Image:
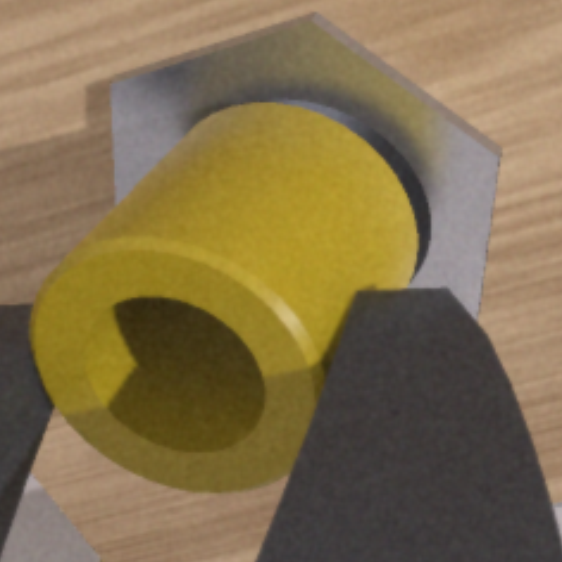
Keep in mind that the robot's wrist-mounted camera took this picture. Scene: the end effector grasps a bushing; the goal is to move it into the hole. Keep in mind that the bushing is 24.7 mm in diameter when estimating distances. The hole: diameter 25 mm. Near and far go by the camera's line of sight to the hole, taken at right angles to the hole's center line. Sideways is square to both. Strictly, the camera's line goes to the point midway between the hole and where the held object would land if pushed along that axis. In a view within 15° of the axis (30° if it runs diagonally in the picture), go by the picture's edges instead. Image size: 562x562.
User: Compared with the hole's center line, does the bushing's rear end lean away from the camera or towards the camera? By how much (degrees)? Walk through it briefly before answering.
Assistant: Leading end at [290, 224]
20 mm back along its center line: [208, 332]
If it were straight, that would be at [235, 354]
The difference has a component of 8.9 px towards the camera
At about 8.84 px/mm, that's 8.9 / 8.84 = 1.0 mm
Its rear end leans asin(1.0 / 20) = 3° that way, so its leading end points away from the camera
=> 3 degrees towards
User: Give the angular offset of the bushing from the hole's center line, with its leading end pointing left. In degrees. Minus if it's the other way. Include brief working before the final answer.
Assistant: Leading end at [290, 224]
20 mm back along its center line: [208, 332]
If it were straight, that would be at [235, 354]
The difference has a component of 32.9 px left
At about 12.32 px/mm, that's 32.9 / 12.32 = 2.7 mm
Its rear end leans asin(2.7 / 20) = 8° that way, so its leading end points right
=> -8
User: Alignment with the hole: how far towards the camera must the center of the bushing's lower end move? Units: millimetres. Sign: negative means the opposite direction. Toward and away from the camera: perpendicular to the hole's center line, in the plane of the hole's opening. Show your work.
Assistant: Leading end at [290, 224], hole at [303, 213]
Gap along the axis ≈ 3.3 mm
Pushed straight in, it lands at [298, 205]
Its miss has a component of 5.8 px towards the camera
Scale that way ≈ 8.31 px/mm
Offset = 5.8 / 8.31 = 0.7 mm
=> -0.7
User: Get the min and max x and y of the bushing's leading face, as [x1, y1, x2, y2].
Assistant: [164, 103, 417, 334]
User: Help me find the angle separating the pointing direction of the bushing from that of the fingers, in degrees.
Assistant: 11
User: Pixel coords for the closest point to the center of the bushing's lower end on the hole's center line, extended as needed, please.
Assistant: [295, 232]
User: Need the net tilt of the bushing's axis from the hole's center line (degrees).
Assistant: 8
